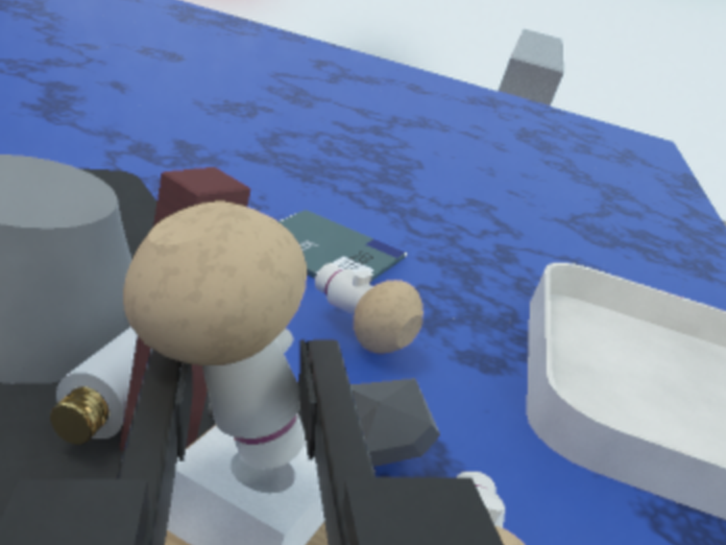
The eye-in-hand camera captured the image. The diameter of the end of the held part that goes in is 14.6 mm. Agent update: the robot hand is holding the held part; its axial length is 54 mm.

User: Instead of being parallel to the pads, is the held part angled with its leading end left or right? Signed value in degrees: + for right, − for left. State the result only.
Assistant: 16.5
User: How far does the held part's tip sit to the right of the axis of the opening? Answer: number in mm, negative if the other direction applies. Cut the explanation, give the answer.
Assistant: 0.7
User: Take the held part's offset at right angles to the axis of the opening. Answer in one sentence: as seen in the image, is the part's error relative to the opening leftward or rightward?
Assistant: Its error is rightward.
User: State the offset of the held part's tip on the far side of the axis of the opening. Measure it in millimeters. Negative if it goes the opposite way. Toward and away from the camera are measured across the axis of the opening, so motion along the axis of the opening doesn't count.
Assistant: -1.9
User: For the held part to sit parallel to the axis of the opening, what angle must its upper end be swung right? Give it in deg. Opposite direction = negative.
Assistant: 27.9
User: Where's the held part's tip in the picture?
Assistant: (273, 447)
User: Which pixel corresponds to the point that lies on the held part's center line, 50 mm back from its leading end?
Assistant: (198, 240)
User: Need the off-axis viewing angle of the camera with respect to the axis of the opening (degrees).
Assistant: 50.5°
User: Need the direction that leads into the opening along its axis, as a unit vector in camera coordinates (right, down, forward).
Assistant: [-0.21, 0.83, 0.52]
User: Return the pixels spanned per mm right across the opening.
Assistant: 4.5
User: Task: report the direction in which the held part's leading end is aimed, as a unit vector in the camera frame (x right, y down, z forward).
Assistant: [0.28, 0.82, 0.50]
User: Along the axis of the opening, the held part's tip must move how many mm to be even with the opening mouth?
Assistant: 8.4 mm
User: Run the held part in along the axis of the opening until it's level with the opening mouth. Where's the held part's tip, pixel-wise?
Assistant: (264, 476)
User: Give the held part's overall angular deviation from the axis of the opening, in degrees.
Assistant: 28.4°
